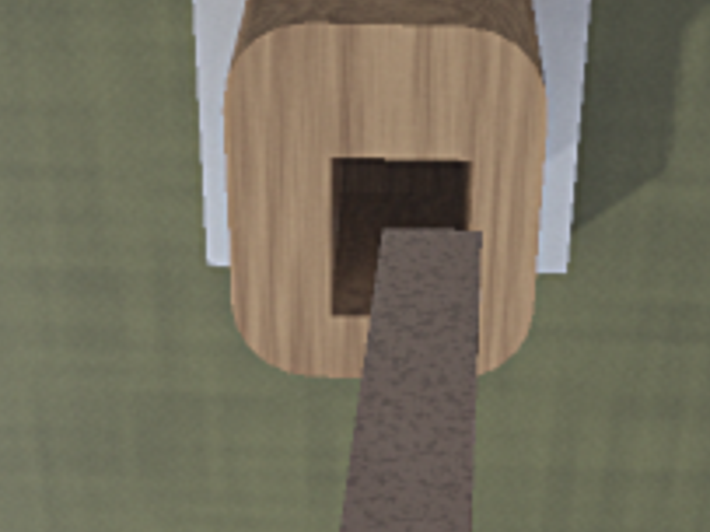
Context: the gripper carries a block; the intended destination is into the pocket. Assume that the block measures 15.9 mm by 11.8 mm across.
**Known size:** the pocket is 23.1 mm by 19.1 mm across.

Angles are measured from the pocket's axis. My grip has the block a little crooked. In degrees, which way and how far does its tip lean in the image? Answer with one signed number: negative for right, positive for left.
-2°

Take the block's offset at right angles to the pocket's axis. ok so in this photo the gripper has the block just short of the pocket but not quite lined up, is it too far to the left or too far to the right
too far to the right

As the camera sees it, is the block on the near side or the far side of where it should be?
the near side
